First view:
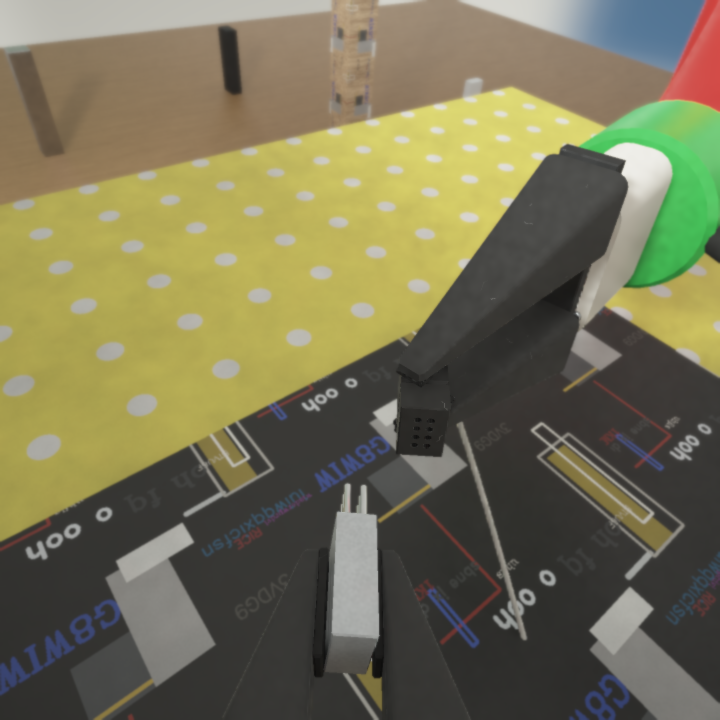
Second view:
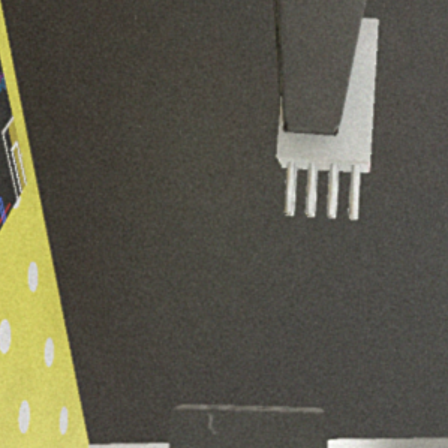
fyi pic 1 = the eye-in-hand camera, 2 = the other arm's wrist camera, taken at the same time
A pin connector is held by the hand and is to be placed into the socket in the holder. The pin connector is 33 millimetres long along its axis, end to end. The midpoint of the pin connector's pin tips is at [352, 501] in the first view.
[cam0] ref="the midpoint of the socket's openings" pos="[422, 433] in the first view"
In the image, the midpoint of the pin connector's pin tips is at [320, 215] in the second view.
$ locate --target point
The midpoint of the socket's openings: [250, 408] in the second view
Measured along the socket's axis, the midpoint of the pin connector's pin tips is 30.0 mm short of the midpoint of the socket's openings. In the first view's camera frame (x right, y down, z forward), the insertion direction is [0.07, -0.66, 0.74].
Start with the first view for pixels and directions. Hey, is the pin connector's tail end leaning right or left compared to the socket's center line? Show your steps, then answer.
Leading end at [352, 501]
30 mm back along its center line: [350, 639]
If it were straight, that would be at [340, 643]
The difference has a component of 10.4 px right
At about 5.55 px/mm, that's 10.4 / 5.55 = 1.9 mm
Its tail end leans asin(1.9 / 30) = 4° that way, so its leading end points left
Final answer: Right
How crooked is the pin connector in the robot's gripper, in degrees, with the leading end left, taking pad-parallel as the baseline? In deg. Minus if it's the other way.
0
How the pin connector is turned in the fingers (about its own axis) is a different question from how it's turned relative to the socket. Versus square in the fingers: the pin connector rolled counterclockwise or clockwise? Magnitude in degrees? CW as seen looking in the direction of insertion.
Clockwise, 7°
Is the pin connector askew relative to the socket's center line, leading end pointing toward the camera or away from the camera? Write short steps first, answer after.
If it were straight, the pin connector would be seen about 56° from end-on
It's seen about 53° from end-on
Its tail end leans 56 - 53 = 3° toward the camera, so its leading end points away from the camera
Final answer: Away
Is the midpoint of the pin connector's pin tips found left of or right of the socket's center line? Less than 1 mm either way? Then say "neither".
Left
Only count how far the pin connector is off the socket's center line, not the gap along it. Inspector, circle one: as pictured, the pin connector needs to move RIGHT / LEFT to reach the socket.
Right
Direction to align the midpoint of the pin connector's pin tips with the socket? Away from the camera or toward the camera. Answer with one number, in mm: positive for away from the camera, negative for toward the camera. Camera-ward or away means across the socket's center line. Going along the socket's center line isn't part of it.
11.2
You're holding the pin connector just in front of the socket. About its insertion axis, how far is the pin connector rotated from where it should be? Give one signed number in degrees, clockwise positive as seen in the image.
+7°
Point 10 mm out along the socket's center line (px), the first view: [423, 463]
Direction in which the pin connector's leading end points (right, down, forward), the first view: [0.00, -0.62, 0.78]
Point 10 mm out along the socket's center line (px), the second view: [251, 333]
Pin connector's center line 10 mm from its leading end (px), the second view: [324, 155]
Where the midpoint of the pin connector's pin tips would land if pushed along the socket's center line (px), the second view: [319, 405]
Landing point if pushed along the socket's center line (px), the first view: [361, 403]
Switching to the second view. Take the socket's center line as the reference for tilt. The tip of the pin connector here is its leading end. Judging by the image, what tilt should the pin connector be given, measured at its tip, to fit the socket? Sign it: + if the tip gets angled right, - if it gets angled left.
3°
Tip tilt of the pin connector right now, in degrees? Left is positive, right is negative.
+3°
